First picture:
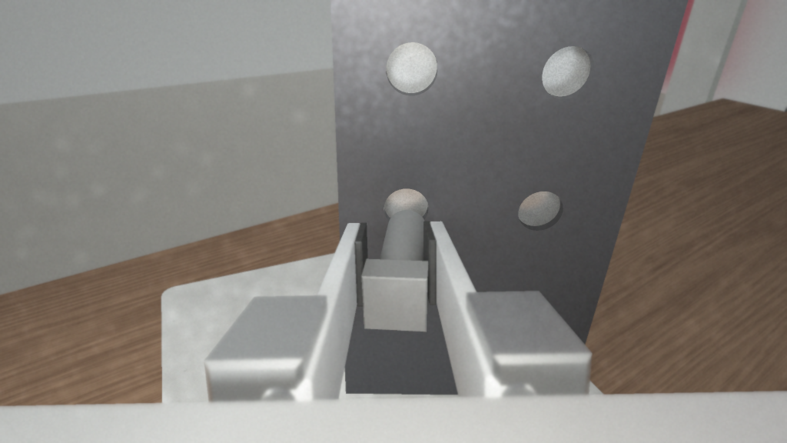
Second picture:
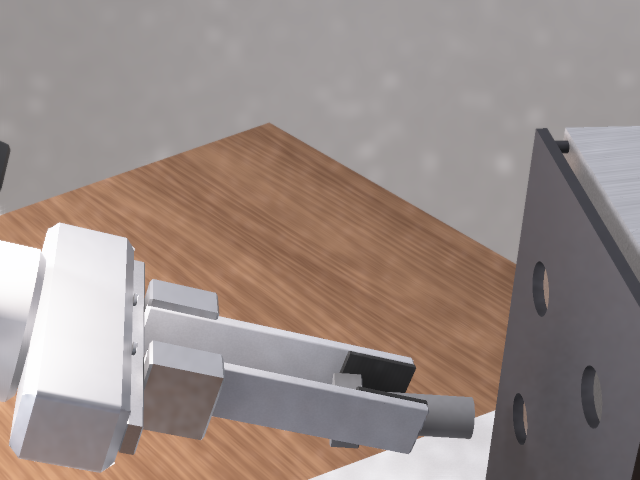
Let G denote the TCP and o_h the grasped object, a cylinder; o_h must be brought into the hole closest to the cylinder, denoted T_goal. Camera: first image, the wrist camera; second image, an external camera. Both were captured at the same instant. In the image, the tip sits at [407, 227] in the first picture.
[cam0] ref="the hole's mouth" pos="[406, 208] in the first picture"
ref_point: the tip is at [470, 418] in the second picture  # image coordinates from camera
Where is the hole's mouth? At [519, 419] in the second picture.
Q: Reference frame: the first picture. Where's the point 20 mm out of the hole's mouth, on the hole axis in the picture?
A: [407, 229]
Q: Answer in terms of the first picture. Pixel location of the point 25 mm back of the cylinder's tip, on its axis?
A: [402, 255]
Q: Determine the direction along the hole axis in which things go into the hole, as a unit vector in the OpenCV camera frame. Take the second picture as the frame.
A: [0.99, -0.03, 0.11]
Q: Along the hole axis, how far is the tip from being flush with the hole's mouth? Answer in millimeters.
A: 21.1 mm
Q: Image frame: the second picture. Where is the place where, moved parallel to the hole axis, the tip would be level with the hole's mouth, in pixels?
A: [520, 415]
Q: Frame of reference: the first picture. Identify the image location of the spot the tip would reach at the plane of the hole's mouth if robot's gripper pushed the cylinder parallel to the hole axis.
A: [405, 205]
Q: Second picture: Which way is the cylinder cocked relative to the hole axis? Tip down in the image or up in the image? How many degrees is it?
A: 6° down
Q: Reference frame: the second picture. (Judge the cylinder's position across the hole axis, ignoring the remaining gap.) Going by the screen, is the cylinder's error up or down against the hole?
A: The error is up on the screen.
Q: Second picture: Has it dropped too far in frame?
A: No
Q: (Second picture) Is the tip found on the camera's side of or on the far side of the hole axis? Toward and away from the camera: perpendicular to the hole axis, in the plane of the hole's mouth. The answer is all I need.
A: camera's side
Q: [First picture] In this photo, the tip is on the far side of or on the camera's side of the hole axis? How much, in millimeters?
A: 1.7 mm to the camera's side
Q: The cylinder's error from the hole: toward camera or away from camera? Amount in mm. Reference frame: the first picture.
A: Toward camera, 1.7 mm.
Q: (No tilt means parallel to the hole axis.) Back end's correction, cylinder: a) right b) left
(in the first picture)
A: a
